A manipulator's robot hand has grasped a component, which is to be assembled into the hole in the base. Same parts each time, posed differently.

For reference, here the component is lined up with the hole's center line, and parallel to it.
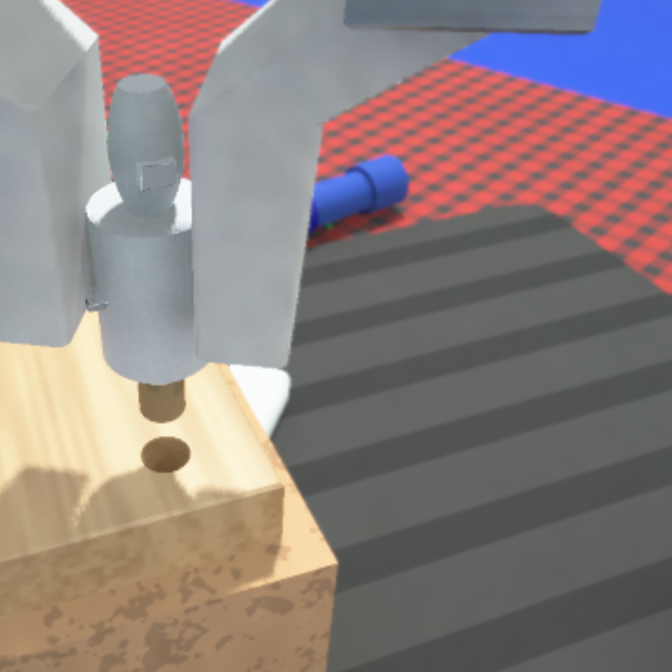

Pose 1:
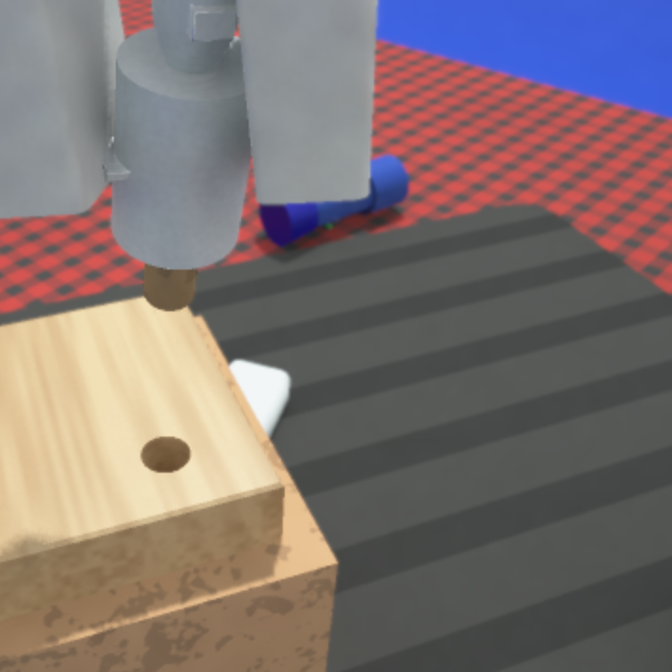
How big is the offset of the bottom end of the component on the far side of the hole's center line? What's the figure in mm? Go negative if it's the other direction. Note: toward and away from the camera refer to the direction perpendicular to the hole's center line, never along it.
-0.6

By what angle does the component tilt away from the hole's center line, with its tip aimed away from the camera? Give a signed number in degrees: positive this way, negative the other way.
+9

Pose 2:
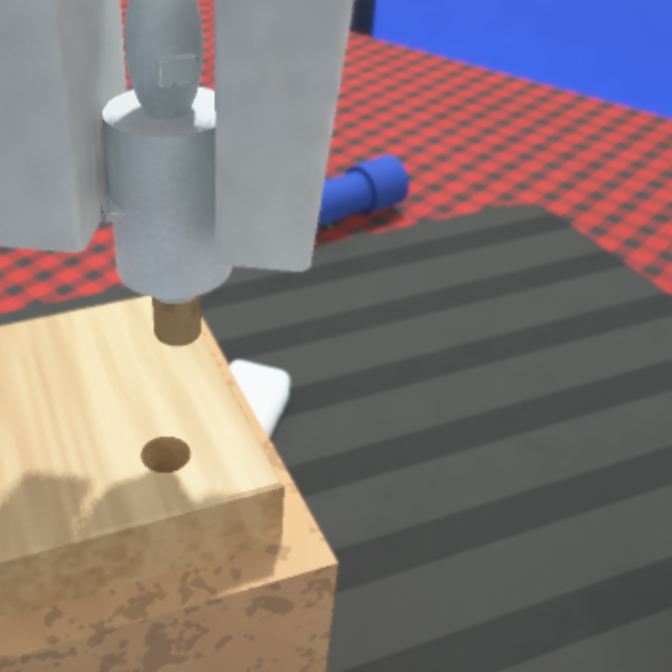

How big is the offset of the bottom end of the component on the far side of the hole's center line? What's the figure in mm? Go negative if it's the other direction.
+3.6

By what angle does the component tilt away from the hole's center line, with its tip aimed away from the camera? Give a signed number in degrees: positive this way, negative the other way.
0

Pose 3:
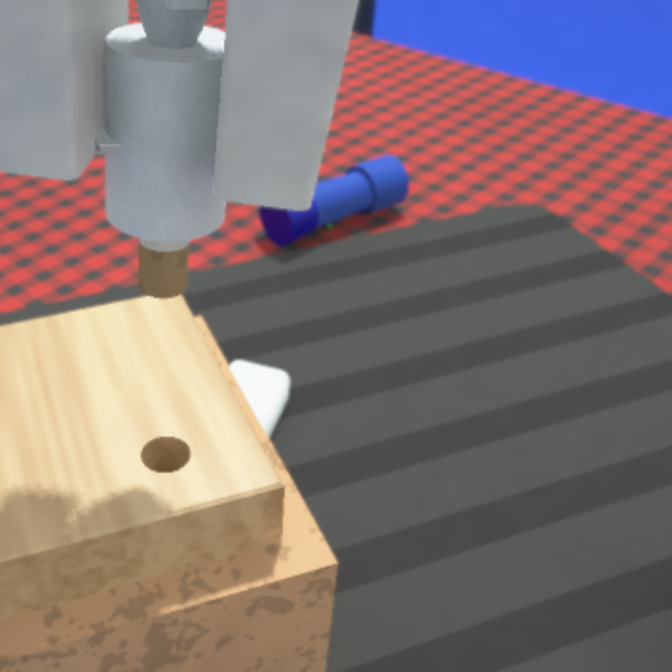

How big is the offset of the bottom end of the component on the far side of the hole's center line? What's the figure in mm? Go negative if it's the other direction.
+4.2

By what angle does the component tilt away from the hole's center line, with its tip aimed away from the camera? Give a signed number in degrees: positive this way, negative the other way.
-2

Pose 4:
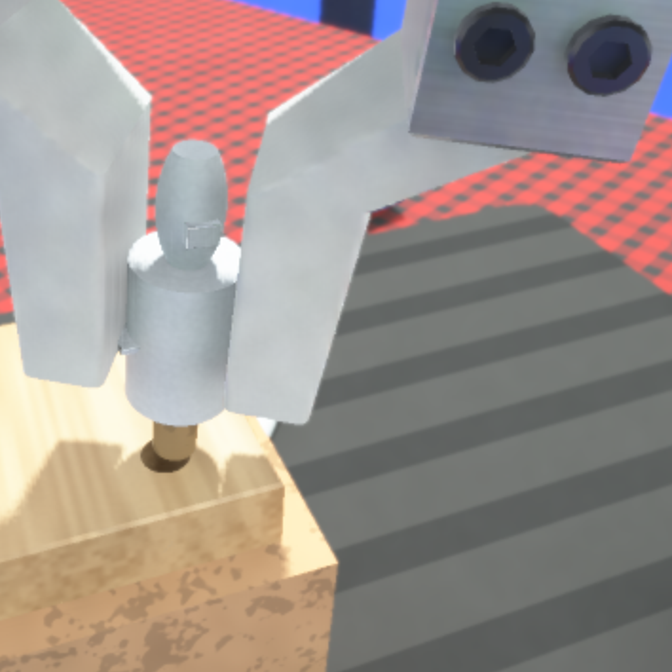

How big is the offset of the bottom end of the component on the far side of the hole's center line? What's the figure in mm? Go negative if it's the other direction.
+0.9

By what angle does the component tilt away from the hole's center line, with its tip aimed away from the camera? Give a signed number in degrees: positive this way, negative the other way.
0

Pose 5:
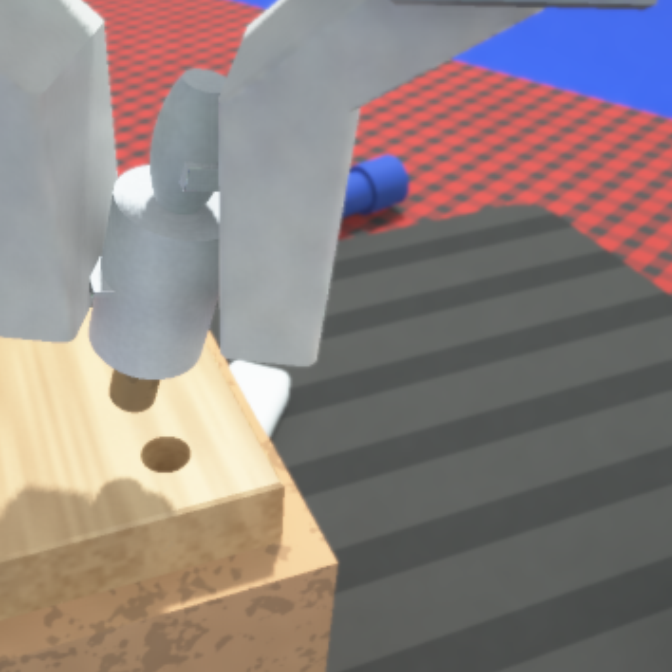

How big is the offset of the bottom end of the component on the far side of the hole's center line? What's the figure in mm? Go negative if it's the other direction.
-0.5

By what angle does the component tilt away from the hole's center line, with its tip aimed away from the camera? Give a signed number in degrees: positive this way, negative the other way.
+6

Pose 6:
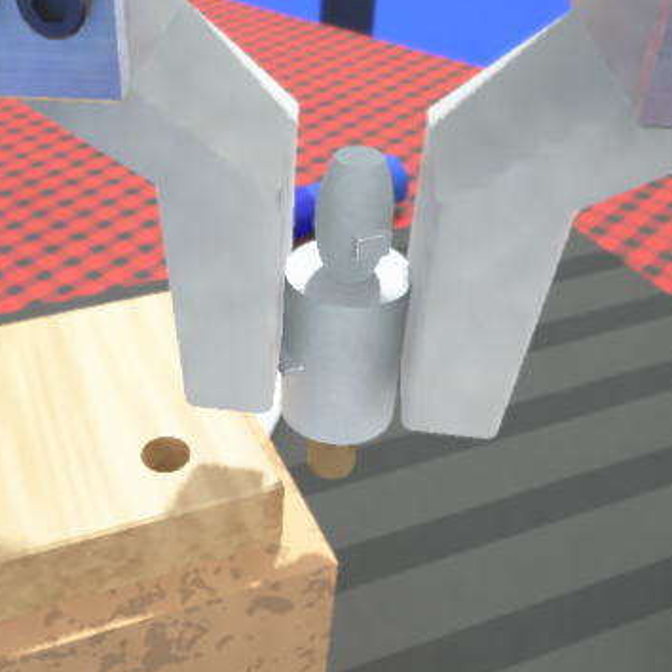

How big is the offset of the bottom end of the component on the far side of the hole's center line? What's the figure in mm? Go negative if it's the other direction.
-2.2

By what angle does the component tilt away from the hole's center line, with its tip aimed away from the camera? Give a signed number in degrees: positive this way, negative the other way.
0
